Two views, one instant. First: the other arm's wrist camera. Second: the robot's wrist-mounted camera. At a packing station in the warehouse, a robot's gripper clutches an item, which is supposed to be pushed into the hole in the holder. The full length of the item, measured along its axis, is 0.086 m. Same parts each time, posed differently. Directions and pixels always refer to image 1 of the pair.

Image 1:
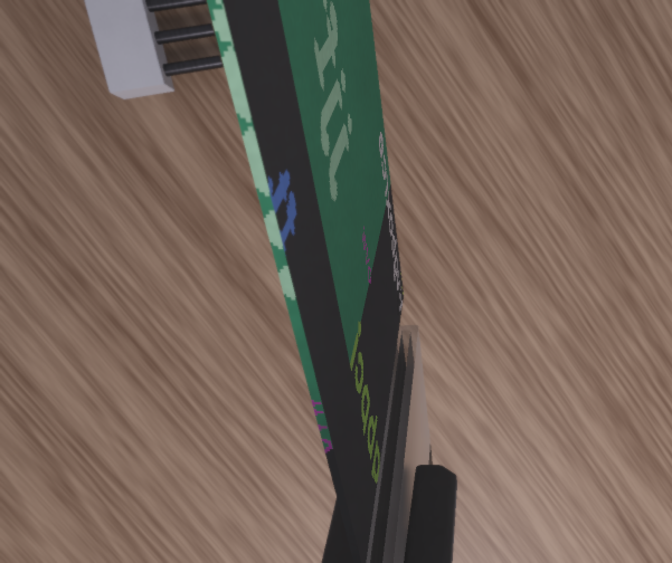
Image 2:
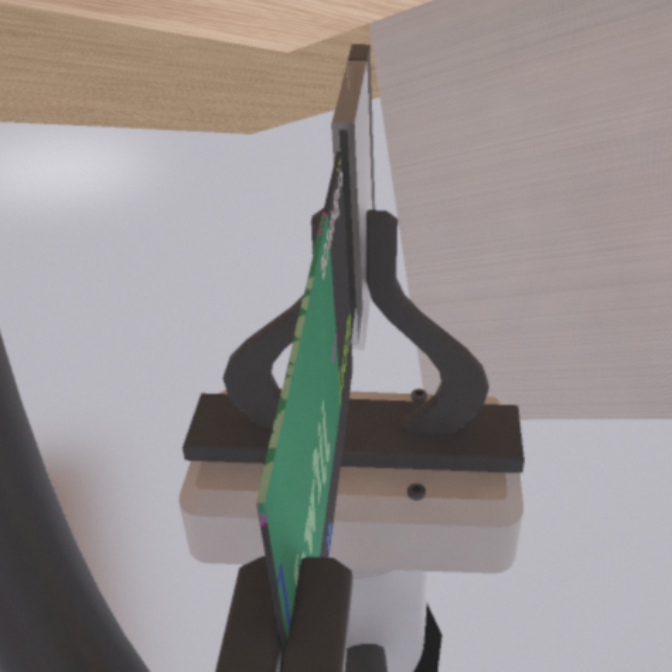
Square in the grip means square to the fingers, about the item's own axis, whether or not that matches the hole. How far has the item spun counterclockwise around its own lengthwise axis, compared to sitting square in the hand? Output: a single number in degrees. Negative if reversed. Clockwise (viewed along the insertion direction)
0
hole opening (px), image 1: (391, 442)
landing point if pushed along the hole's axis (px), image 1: (391, 442)

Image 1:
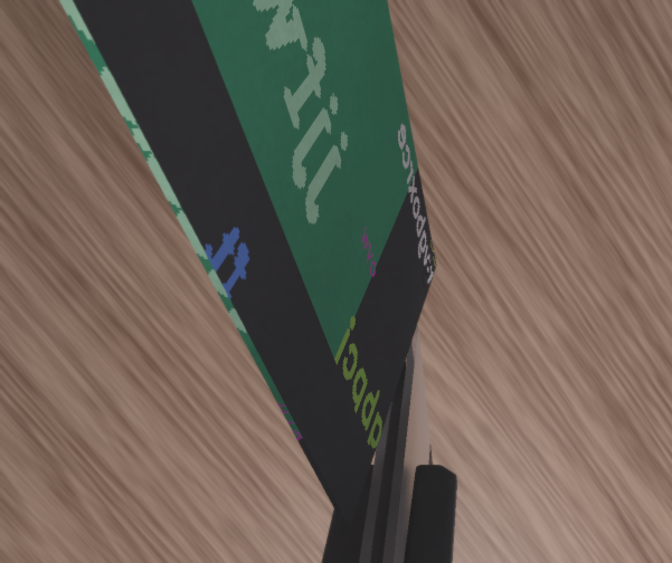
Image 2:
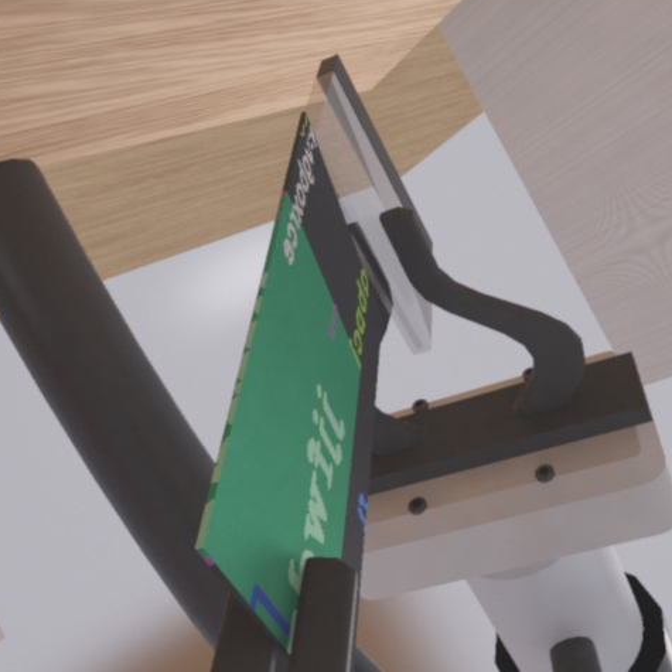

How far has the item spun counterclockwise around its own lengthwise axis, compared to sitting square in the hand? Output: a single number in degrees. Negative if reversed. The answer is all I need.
13
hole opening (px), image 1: (391, 442)
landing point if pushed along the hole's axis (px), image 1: (401, 394)

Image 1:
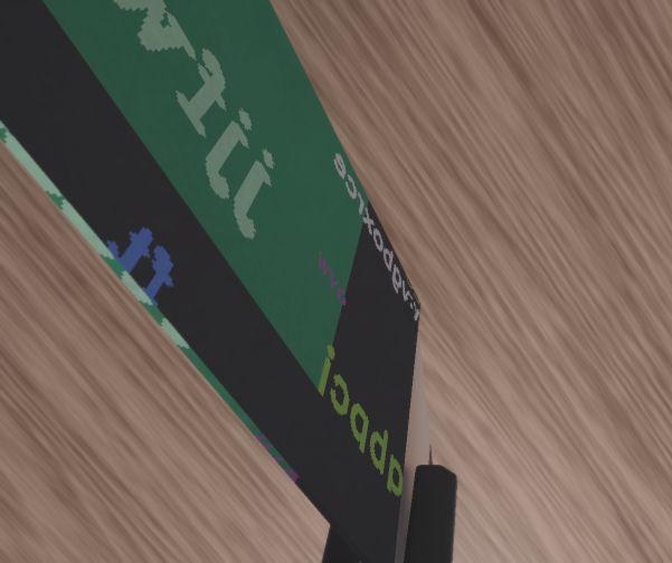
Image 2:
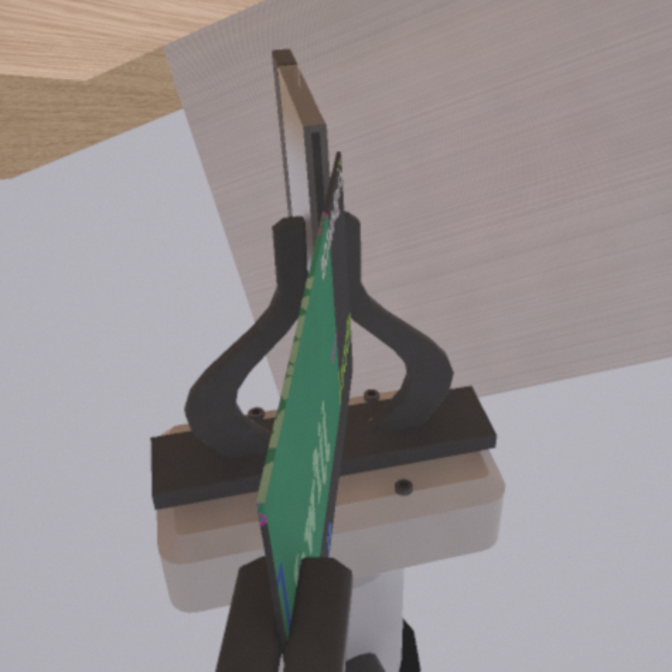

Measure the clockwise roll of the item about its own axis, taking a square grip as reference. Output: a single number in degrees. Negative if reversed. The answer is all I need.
0
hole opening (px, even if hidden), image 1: (391, 442)
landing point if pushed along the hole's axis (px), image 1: (411, 445)

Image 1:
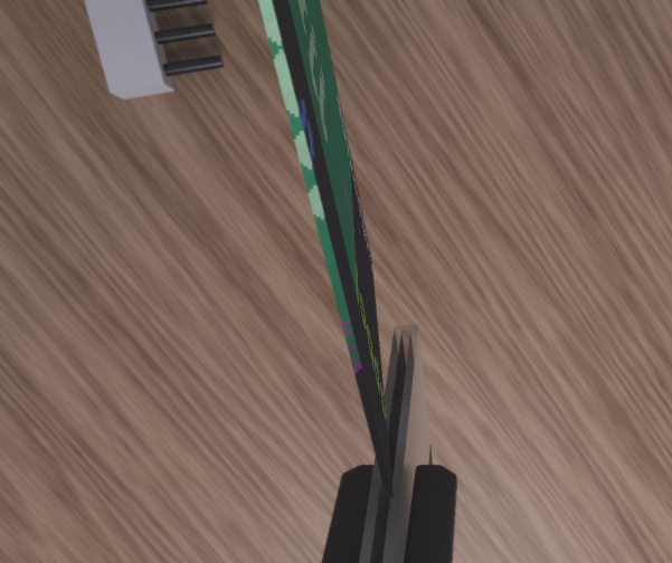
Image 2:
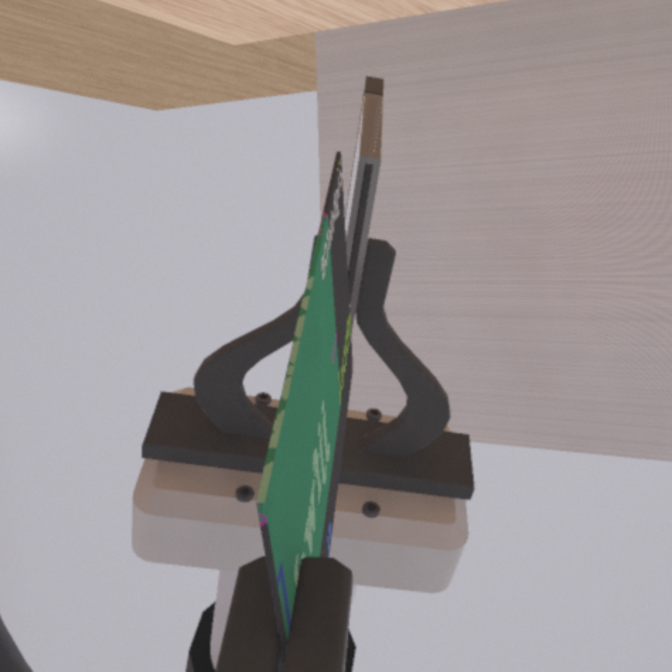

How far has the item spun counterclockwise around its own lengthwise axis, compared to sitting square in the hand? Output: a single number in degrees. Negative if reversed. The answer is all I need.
0
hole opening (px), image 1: (391, 442)
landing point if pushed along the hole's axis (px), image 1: (385, 404)

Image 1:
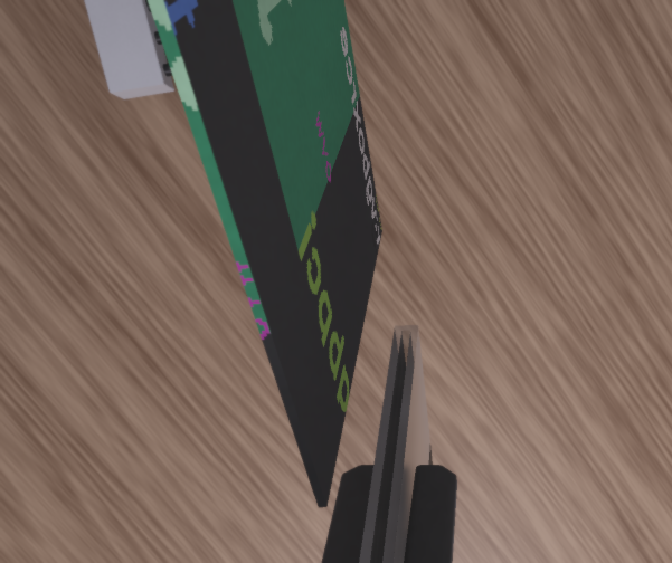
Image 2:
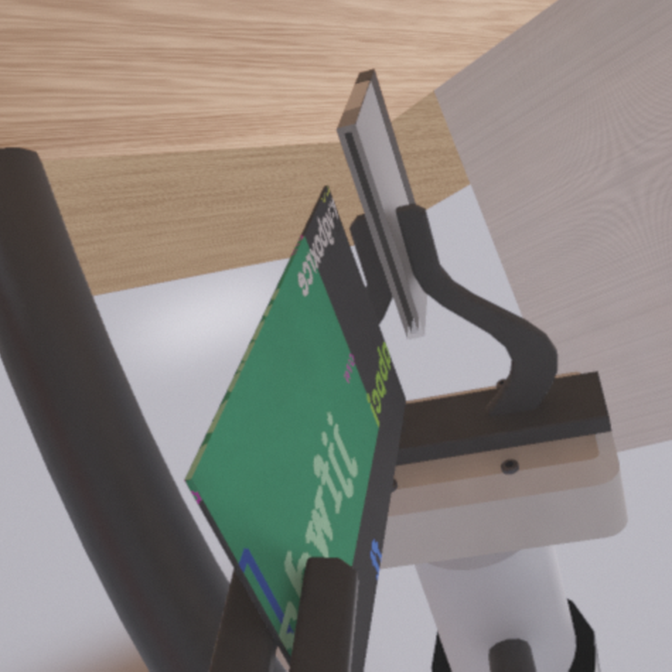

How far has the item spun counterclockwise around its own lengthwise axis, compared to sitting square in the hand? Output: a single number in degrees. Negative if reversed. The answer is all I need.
17
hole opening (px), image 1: (391, 442)
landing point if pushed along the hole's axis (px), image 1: (379, 451)
